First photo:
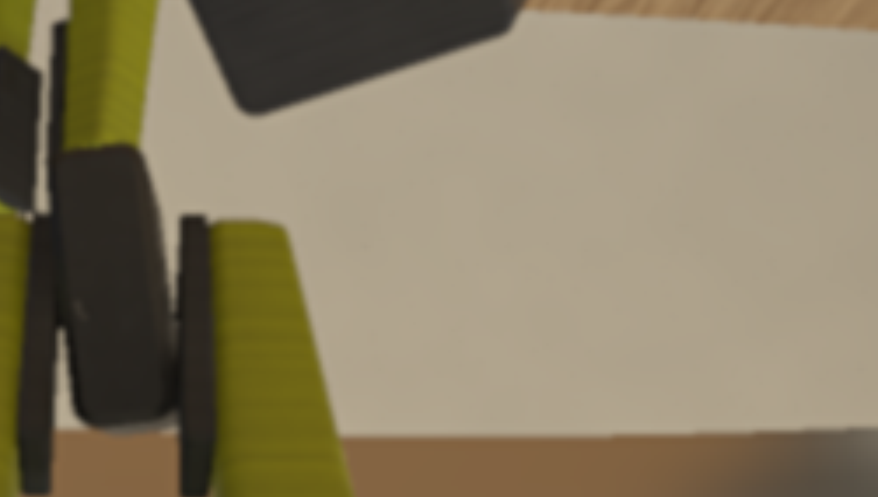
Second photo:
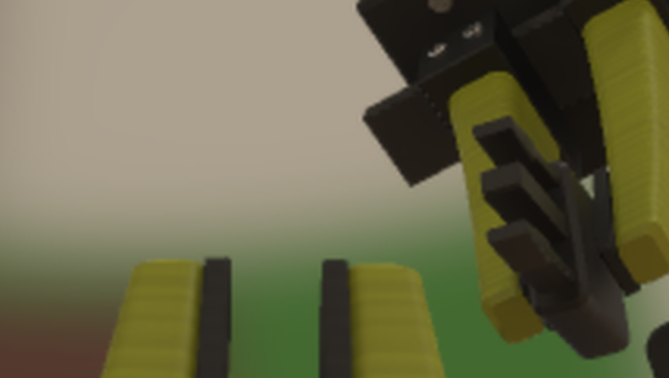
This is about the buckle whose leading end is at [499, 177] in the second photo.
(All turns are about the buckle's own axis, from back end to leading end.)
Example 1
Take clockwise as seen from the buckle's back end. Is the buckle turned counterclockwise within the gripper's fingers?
yes
